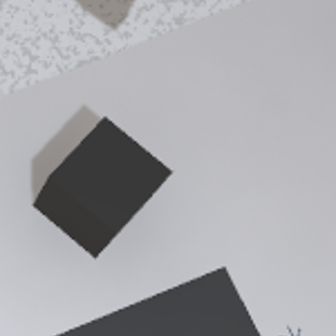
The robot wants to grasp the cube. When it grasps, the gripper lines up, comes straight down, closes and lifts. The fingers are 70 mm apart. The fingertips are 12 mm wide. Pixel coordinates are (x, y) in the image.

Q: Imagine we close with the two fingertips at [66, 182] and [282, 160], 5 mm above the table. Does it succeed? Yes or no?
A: No
